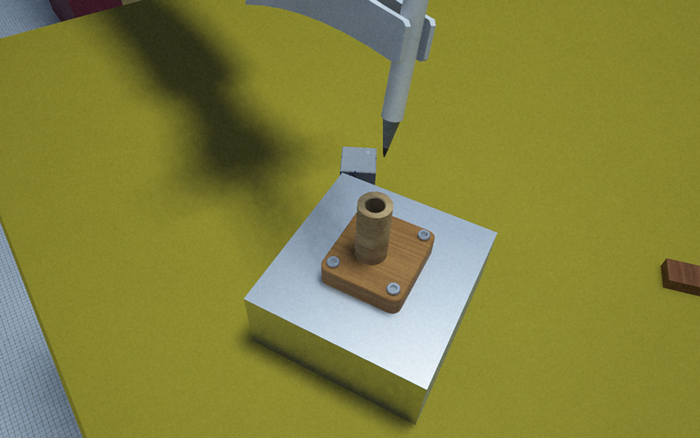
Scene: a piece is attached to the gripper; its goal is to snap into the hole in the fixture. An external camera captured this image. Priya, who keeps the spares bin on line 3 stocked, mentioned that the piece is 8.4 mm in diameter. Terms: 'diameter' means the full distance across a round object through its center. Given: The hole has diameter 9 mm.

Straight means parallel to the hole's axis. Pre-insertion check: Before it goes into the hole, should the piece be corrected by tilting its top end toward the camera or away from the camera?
Its top end should be tilted 12.9° toward the camera.
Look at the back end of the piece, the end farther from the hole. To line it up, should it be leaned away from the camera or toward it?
Toward it
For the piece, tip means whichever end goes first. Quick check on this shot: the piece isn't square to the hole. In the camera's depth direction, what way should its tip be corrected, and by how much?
Away from the camera, 12.9°
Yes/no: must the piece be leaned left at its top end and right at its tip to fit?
yes
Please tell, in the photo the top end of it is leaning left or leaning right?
right
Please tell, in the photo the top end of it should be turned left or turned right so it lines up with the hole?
left
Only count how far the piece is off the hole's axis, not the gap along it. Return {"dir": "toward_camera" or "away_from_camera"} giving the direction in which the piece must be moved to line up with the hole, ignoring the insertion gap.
{"dir": "away_from_camera"}
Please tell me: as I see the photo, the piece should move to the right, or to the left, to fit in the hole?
To the left
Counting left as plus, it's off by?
-1.7 mm
